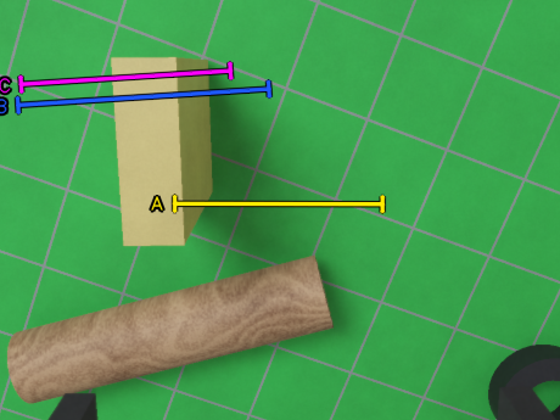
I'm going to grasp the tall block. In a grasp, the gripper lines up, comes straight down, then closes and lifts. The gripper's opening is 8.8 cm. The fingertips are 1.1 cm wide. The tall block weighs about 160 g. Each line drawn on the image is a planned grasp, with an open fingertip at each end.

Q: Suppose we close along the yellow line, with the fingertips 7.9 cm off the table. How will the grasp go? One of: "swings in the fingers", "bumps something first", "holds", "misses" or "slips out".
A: bumps something first
